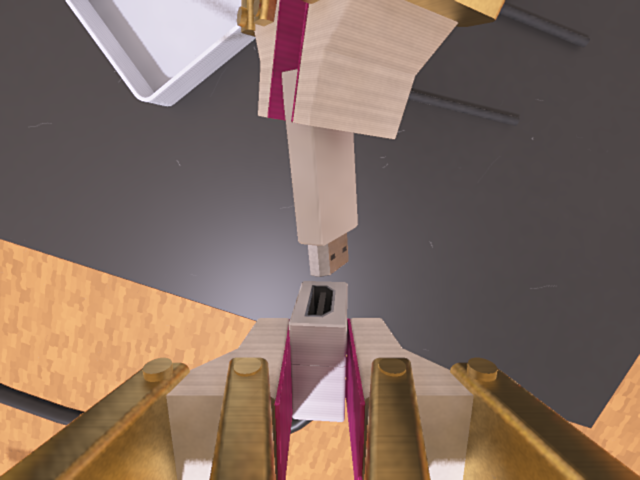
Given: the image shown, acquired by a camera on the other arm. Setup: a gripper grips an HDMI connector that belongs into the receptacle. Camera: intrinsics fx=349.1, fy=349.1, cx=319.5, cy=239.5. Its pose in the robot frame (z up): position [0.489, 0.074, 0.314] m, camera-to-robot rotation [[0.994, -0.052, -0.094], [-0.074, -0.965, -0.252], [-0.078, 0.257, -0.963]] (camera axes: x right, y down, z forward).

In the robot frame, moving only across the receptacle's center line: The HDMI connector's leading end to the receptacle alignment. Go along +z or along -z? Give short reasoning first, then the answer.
Move right ≈ -2.7 mm, along [1.00, -0.07, -0.06]
Move to the far side ≈ -11.7 mm, along [-0.05, 0.05, -1.00]
z: -2.7 × -0.06 + -11.7 × -1.0 = 11.9 mm
Final answer: +z
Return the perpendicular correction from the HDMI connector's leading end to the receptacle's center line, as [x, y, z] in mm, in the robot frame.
[-2.1, -0.4, 11.8]
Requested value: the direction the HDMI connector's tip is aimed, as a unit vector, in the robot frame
[0.00, -1.00, -0.05]
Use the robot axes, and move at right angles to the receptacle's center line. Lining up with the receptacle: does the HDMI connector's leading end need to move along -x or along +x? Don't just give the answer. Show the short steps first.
Move right ≈ -2.7 mm, along [1.00, -0.07, -0.06]
Move to the far side ≈ -11.7 mm, along [-0.05, 0.05, -1.00]
x: -2.7 × 1.0 + -11.7 × -0.05 = -2.1 mm
Final answer: -x
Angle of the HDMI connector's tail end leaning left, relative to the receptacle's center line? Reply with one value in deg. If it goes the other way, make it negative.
4
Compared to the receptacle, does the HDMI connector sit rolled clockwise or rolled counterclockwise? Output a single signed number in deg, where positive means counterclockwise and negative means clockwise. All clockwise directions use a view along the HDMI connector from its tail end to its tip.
-27
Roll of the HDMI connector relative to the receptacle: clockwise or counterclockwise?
clockwise
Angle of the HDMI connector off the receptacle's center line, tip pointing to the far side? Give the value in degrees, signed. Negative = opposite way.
0
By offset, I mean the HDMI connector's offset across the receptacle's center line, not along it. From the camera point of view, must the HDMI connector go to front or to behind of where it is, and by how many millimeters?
To front, 11.7 mm
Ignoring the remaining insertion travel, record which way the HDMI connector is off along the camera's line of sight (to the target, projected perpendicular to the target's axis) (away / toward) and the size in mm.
Away, 11.7 mm
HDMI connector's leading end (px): [332, 267]
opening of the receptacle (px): [321, 300]
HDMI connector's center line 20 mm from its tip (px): [326, 191]
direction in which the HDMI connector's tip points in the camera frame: [0.08, 0.95, 0.29]
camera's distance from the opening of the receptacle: 8.3 cm
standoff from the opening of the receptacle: 3.5 mm
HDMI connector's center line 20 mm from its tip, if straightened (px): [333, 191]
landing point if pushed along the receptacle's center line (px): [332, 279]
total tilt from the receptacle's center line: 4 deg
